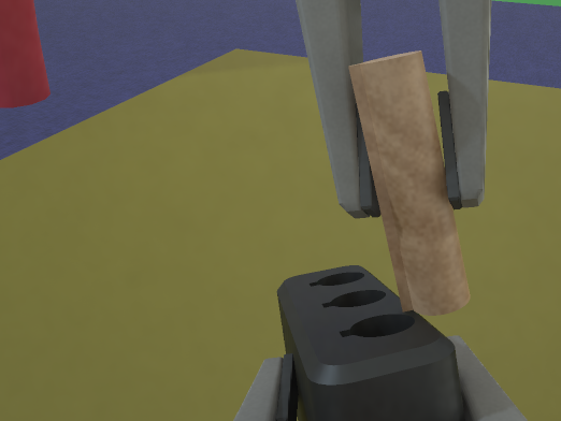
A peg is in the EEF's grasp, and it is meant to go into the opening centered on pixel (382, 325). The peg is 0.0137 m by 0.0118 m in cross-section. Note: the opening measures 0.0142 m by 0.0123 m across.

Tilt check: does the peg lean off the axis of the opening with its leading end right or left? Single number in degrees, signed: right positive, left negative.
4
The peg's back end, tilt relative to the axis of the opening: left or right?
left
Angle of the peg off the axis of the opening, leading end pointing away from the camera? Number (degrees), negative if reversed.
9
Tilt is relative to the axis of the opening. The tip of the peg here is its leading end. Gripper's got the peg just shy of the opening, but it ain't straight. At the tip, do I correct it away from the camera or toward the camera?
Toward
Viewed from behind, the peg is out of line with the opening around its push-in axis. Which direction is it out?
Clockwise
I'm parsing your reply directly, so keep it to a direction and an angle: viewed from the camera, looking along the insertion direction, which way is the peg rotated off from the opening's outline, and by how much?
clockwise 15°
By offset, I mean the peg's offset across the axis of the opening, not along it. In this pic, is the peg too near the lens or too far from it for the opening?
Too far
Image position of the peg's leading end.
[440, 300]
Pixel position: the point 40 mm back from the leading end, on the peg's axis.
[399, 104]
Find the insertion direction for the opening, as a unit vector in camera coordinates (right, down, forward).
[0.14, 0.99, 0.02]
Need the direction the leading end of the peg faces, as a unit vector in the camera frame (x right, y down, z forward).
[0.21, 0.96, 0.18]
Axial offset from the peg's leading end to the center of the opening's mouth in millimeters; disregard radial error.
1.2 mm
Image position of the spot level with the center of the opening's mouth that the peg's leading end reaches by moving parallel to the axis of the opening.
[441, 306]
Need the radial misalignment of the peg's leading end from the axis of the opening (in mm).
13.4 mm
